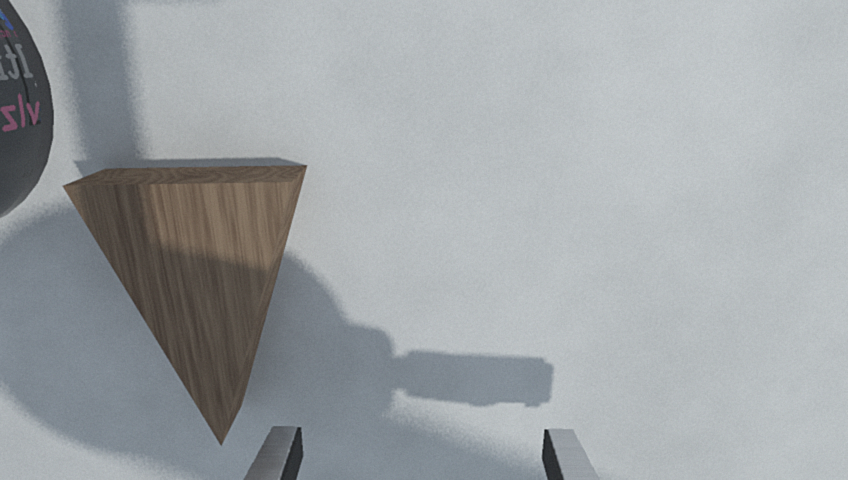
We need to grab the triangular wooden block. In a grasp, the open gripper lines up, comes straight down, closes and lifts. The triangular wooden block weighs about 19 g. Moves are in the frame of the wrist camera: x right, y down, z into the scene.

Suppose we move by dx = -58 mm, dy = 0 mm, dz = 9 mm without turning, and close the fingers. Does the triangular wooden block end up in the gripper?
Yes.
